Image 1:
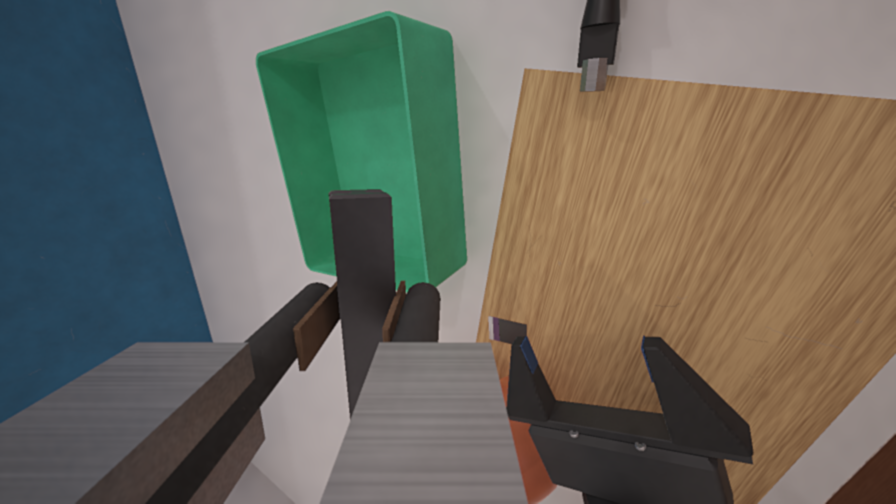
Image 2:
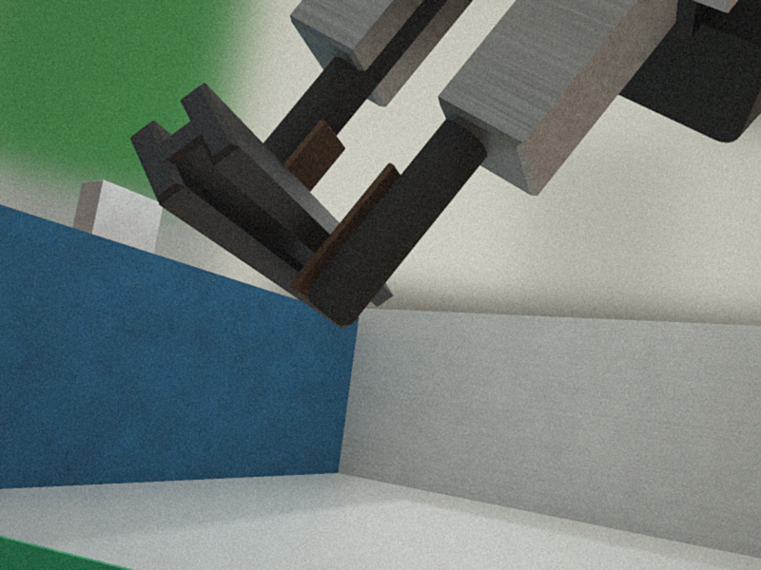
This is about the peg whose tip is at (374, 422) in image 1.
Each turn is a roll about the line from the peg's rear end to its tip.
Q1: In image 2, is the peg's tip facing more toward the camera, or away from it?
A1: toward
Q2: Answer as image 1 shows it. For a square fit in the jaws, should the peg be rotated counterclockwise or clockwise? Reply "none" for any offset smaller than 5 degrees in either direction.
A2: clockwise
